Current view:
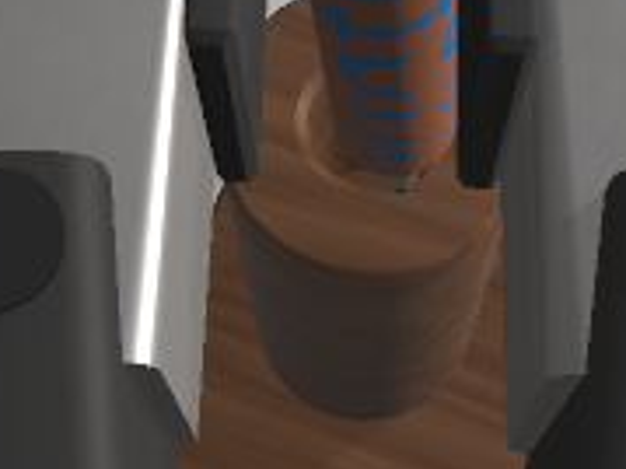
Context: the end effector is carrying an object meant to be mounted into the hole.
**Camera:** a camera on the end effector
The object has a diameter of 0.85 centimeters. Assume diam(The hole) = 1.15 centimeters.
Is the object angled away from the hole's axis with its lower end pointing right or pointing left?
Right
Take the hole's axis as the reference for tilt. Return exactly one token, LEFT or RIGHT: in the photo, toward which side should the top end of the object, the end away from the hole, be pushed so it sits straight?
RIGHT
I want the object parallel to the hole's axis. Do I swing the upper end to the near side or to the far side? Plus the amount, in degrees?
Far side, 1°
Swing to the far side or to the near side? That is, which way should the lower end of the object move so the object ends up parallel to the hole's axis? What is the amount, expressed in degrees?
Near side, 1°
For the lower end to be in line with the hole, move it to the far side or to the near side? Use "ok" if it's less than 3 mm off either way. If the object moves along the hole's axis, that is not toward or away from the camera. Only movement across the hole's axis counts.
Far side
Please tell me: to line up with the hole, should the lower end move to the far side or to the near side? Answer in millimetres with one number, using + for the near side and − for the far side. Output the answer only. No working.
-9.2
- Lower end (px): [401, 188]
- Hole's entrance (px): [371, 120]
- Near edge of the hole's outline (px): [367, 183]
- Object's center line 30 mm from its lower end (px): [388, 46]
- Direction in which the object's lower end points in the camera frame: [0.06, 0.46, 0.89]
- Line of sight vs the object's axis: 17°
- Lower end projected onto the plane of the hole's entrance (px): [397, 226]
